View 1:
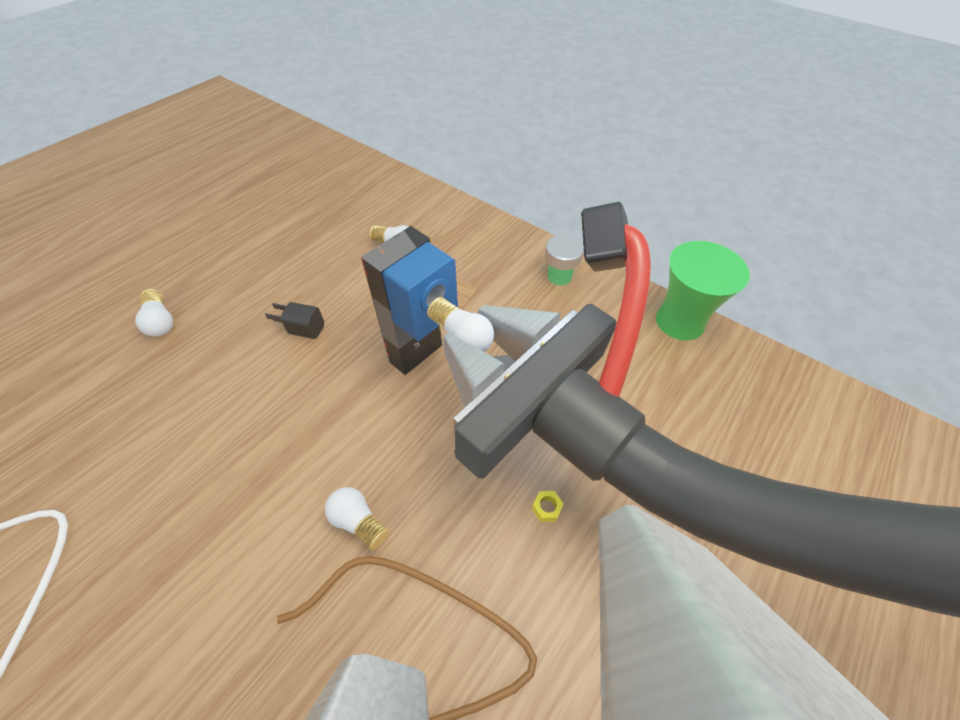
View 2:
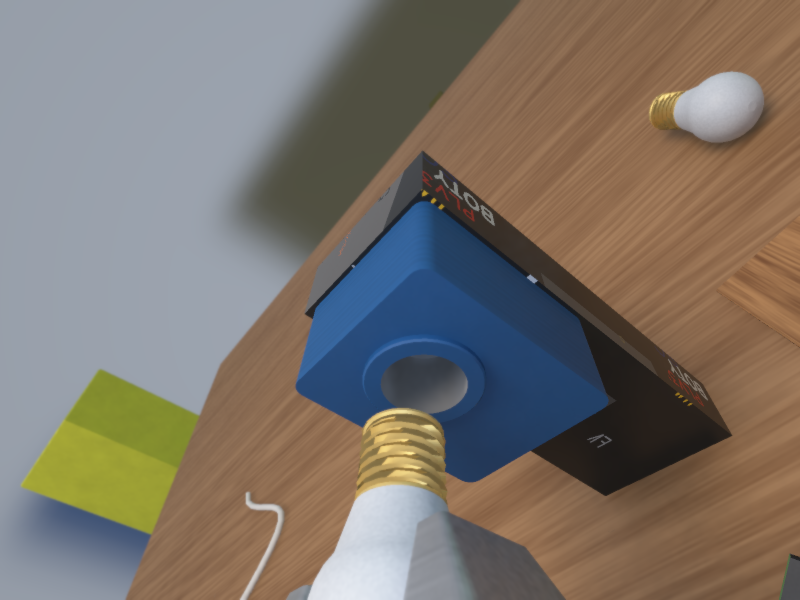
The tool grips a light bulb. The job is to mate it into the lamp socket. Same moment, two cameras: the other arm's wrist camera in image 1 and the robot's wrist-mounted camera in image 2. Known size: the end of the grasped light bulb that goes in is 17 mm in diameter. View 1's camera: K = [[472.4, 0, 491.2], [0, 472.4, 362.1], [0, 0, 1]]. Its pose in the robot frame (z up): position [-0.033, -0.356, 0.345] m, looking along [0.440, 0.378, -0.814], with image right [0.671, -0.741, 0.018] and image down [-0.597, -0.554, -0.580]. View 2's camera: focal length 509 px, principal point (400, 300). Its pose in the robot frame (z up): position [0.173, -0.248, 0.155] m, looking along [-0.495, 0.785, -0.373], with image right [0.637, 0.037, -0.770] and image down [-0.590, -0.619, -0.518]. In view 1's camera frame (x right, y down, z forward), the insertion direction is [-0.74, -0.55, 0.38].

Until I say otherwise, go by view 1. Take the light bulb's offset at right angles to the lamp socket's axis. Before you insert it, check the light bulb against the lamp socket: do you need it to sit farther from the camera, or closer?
Farther

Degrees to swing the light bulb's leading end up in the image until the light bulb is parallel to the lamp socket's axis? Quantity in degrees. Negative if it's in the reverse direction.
0

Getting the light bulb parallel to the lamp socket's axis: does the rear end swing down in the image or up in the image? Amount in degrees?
0 degrees
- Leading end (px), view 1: (435, 307)
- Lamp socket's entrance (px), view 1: (435, 295)
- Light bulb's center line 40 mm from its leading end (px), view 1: (478, 338)
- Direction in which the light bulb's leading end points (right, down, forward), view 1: [-0.74, -0.55, 0.38]
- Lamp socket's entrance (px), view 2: (424, 385)
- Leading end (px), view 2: (403, 432)
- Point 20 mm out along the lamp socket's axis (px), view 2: (424, 471)
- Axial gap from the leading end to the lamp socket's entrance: 7 mm
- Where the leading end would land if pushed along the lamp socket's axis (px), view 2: (404, 404)
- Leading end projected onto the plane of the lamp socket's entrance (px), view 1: (428, 301)
